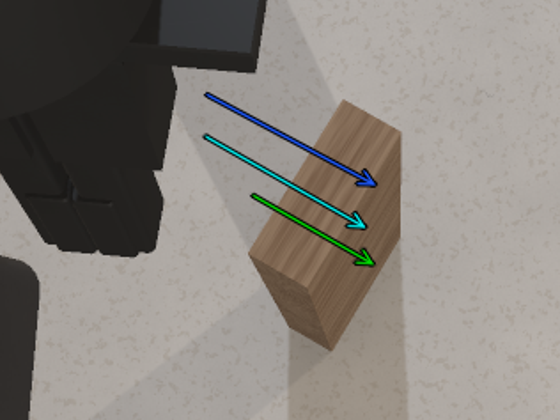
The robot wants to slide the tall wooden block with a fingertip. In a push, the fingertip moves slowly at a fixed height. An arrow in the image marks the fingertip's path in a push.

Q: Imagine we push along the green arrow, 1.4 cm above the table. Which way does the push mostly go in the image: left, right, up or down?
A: right

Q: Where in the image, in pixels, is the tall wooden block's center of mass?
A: [336, 244]

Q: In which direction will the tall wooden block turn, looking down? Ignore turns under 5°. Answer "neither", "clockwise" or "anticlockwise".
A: clockwise
